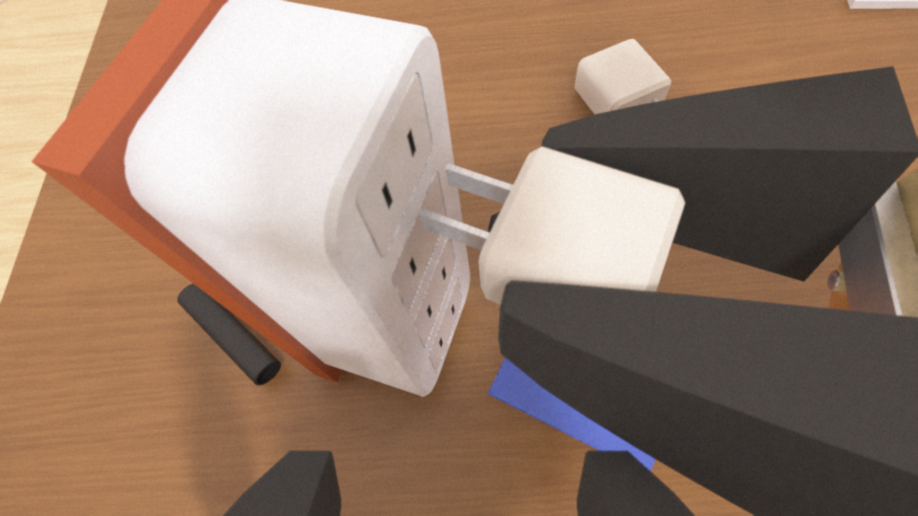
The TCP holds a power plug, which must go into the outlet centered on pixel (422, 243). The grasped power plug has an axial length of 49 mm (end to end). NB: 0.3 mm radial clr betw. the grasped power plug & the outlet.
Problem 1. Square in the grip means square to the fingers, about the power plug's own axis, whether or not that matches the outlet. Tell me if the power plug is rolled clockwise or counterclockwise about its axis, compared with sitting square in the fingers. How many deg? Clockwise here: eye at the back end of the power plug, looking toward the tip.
9° counterclockwise

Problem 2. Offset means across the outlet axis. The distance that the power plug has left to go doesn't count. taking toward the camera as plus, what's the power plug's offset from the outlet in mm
+10.9 mm

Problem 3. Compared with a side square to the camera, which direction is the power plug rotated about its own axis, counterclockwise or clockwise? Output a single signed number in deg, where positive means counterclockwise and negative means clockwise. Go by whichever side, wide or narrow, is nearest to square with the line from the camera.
-29
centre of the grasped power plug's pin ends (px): (434, 195)
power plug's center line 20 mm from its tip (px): (518, 225)
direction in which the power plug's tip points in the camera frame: [-0.91, -0.35, 0.25]
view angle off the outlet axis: 74°
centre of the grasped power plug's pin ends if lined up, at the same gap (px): (434, 247)
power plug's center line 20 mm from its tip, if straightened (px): (521, 217)
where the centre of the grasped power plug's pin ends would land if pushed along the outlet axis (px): (421, 192)
